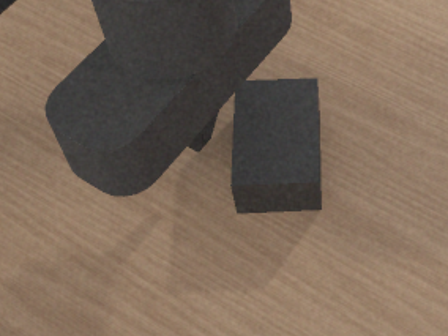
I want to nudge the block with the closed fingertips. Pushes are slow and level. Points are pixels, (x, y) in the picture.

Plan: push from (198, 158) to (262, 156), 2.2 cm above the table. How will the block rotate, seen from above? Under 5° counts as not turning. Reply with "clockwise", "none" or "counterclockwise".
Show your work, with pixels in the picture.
In the picture, it goes mostly right.
The center of mass is at (278, 144). Projected to the push's height, it's at (276, 135).
The push's line passes below the center of mass.
Pushing right, below the center of mass, turns it counterclockwise.
Answer: counterclockwise
